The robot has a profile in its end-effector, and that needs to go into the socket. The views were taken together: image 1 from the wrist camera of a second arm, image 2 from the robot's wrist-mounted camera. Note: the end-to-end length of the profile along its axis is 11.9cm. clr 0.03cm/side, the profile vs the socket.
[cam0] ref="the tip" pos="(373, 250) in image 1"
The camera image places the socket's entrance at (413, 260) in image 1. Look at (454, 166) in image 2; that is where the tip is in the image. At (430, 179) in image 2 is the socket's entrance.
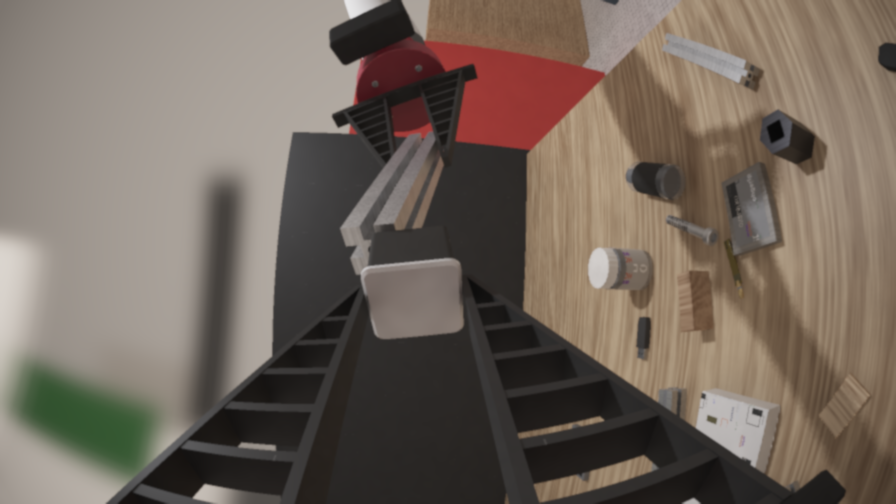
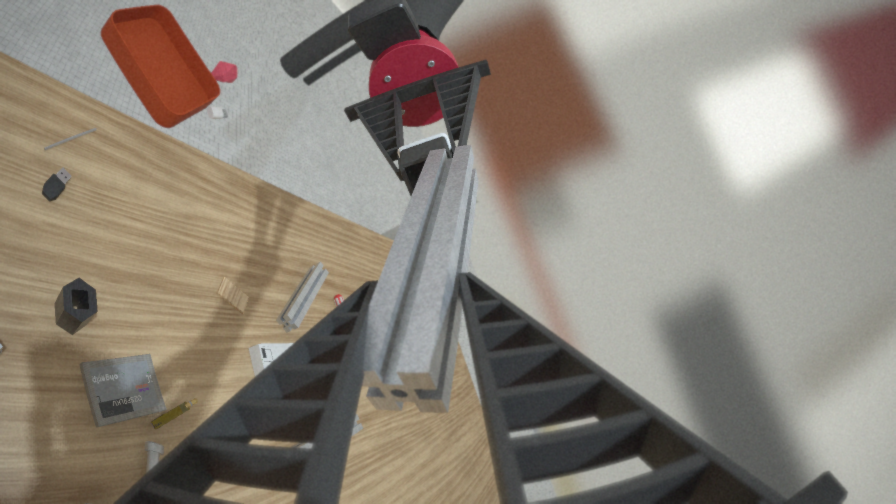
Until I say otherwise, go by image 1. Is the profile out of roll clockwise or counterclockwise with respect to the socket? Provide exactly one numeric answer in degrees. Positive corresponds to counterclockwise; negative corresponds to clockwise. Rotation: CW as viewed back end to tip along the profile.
-6

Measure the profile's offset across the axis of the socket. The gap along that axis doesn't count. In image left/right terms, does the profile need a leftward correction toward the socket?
No

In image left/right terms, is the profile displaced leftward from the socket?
Yes

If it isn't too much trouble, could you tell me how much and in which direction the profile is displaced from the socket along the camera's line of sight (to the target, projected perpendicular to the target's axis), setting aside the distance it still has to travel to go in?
2 mm toward the camera

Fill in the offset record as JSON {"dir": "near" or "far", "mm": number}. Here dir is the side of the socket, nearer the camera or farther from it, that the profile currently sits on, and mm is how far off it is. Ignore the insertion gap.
{"dir": "near", "mm": 2}

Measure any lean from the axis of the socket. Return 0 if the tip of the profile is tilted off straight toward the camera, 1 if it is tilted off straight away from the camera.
1

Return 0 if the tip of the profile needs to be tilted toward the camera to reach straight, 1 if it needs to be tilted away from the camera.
0

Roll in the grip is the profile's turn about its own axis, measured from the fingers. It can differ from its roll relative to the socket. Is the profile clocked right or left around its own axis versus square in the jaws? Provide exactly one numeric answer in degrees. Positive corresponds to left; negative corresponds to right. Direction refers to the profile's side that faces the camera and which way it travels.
-9

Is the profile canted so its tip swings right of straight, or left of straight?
Left
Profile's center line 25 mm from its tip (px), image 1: (390, 216)
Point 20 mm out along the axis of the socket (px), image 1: (412, 231)
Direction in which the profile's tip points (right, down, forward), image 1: [-0.12, 0.54, -0.84]
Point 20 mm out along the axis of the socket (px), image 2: (432, 198)
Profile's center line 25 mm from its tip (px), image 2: (448, 191)
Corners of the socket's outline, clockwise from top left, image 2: (404, 168), (444, 155), (456, 190), (418, 203)
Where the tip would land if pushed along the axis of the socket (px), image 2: (454, 164)
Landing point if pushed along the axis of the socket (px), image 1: (373, 254)
